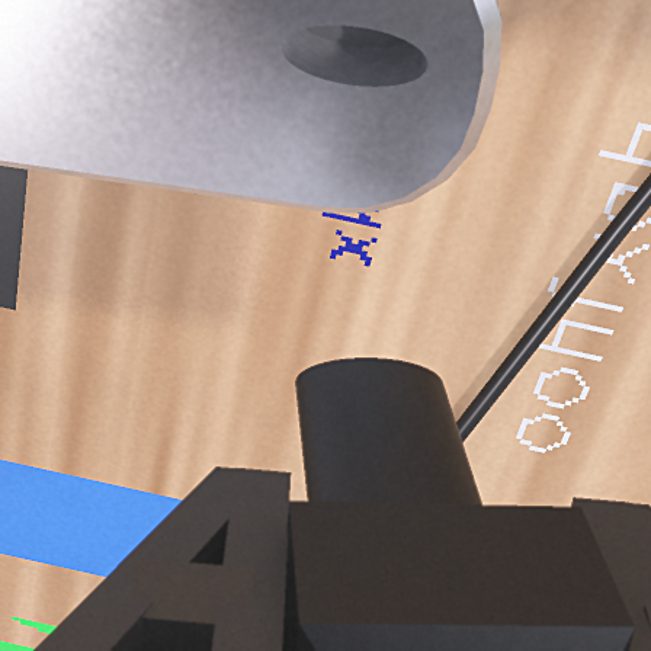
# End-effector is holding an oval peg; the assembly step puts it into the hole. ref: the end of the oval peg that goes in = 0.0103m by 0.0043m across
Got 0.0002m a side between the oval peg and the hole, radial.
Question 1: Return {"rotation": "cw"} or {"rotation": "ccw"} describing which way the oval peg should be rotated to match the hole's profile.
{"rotation": "cw"}

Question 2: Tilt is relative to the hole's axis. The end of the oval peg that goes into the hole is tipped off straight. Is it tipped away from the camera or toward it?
away

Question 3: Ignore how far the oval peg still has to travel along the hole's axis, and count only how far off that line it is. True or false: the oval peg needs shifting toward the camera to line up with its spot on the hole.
True

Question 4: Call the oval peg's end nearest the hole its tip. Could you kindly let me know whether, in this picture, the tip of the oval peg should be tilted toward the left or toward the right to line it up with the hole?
The tip should be tilted toward the right.

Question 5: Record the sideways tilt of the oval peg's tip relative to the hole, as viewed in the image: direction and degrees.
Left, 9°

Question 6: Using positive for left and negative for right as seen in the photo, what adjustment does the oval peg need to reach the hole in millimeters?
+2.9 mm
